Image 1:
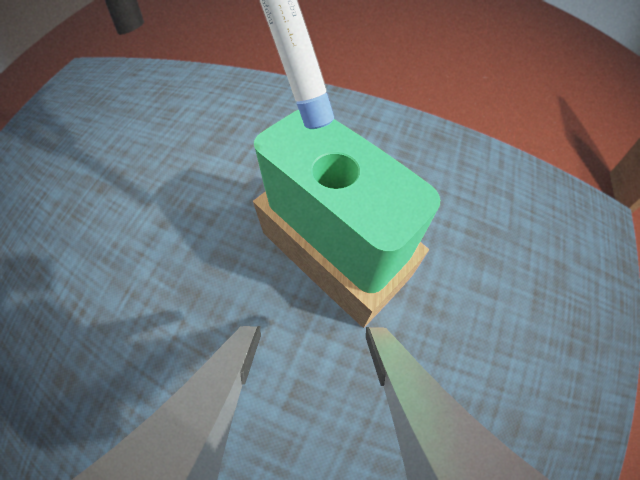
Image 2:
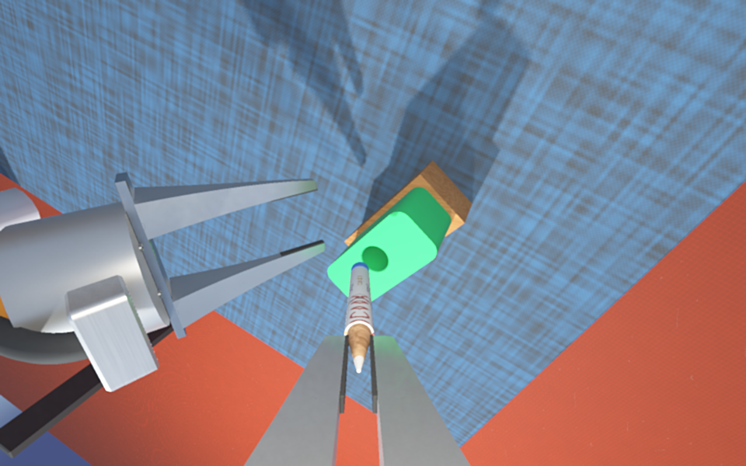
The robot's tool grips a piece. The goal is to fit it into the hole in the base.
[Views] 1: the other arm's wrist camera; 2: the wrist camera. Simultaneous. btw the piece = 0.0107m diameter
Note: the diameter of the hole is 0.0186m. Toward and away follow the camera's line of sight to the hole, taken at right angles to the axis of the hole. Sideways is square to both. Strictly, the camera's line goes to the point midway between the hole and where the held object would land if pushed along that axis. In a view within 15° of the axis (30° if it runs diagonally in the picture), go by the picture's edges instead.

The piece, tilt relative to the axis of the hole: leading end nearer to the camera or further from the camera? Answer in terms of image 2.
further
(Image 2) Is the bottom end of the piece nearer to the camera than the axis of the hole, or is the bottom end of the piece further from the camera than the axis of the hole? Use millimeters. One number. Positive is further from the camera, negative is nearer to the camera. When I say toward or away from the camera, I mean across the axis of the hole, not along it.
-5.1
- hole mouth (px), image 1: (335, 169)
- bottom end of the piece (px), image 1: (320, 124)
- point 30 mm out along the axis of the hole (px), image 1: (337, 111)
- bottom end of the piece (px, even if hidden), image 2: (359, 270)
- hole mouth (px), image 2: (374, 258)
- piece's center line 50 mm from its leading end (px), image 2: (359, 301)
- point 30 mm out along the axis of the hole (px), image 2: (355, 284)
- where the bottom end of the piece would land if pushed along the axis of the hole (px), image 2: (374, 251)
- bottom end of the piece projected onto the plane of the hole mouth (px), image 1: (320, 168)
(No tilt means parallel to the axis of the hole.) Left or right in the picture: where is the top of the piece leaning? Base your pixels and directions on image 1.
Left
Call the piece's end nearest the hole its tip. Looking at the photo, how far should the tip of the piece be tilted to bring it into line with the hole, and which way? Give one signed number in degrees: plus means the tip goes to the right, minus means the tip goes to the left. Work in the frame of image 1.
-17°
